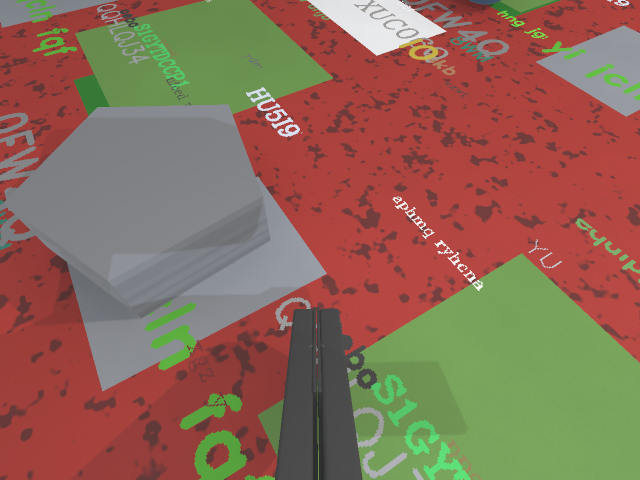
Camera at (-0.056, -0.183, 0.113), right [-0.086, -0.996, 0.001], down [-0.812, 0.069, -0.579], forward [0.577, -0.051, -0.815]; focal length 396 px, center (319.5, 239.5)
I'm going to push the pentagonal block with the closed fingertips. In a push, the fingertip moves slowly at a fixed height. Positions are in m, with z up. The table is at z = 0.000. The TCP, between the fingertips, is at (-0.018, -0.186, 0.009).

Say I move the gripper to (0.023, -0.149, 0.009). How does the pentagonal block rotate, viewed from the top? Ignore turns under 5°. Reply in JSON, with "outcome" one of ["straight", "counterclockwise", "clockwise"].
{"outcome": "straight"}

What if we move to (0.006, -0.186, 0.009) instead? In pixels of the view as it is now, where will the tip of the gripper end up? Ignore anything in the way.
(310, 269)
